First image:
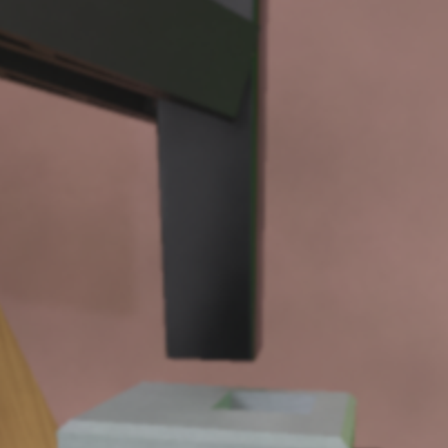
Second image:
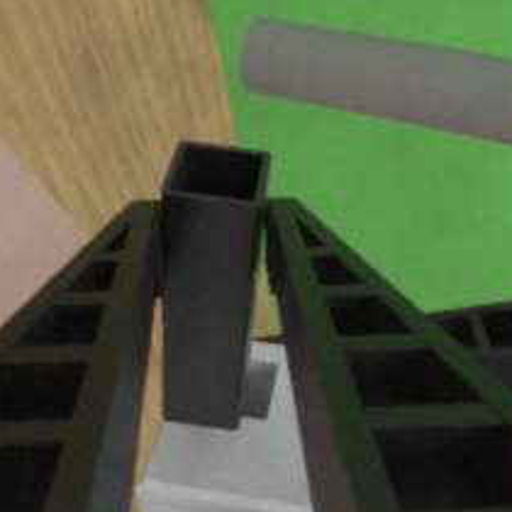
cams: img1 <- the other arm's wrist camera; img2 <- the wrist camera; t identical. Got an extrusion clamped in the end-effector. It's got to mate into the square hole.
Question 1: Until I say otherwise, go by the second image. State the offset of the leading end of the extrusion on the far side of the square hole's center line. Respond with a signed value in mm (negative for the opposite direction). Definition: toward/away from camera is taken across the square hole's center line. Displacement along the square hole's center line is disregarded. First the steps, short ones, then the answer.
The second image: tip at x=206, y=395, square hole at x=236, y=385
The first image: tip at x=216, y=352, square hole at x=267, y=401
Let g be the gap along the axis, d the offset away from the second image's camera, and s the offset to the right in the second image
s ≈ -6.2 mm
In the second image it looks -1.9 mm out along the axis: 0.64 g + 0.76 d + 0.02 s = -1.9
In the first image it looks 8.3 mm out along the axis: 0.98 g + 0.02 d - 0.2 s = 8.3
Solving: g = 7.4 mm, d = -8.6 mm
Answer: -8.6

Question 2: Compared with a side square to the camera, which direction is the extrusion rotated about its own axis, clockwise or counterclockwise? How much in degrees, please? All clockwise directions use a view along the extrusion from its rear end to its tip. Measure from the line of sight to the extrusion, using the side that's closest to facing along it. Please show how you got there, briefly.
Across its tip, its midline runs from x=169, y=390 to x=243, y=400
Square to the camera, that would run from x=168, y=394 to x=244, y=397
So it's rolled about 7° clockwise
Answer: Clockwise, 7°

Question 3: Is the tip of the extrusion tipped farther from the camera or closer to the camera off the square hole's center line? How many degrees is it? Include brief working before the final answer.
If it were straight, the extrusion would be seen about 39° from end-on
It's seen about 39° from end-on
Its rear end leans 39 - 39 = 0°
Answer: 0°

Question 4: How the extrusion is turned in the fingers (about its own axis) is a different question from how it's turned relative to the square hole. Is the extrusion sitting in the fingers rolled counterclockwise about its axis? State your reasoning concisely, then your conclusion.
Across its tip, its midline runs from x=169, y=390 to x=243, y=400
Square in the fingers, that would run from x=168, y=395 to x=244, y=395
So it's rolled about 10° clockwise
Answer: No

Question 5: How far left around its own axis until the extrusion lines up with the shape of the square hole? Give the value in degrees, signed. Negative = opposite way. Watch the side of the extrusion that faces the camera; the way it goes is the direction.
4

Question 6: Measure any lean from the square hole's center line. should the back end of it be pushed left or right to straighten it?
left

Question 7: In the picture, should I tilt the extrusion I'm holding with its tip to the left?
No

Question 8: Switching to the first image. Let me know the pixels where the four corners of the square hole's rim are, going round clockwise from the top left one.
x=210, y=408, x=230, y=390, x=317, y=395, x=309, y=414

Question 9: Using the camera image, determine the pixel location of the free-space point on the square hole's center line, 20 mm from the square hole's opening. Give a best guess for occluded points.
x=270, y=278

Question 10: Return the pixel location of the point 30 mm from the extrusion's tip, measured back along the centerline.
x=214, y=158

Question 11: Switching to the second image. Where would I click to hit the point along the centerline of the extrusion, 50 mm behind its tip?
x=217, y=191

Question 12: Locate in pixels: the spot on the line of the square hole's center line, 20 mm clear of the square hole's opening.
x=236, y=319

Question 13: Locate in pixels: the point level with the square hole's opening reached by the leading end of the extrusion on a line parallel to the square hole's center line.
x=207, y=418

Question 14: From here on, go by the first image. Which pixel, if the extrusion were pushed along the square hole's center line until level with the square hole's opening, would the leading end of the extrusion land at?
x=216, y=394

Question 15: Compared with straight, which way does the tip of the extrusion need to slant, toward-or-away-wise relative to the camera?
Toward the camera

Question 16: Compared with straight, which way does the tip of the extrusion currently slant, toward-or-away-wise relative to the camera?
Away from the camera
